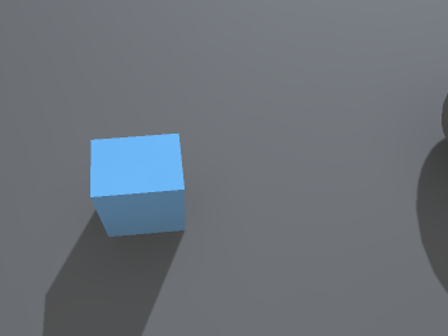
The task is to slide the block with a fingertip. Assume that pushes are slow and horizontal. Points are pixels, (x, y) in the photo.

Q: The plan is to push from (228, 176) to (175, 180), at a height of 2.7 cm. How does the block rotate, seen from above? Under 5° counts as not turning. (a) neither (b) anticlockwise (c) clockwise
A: a
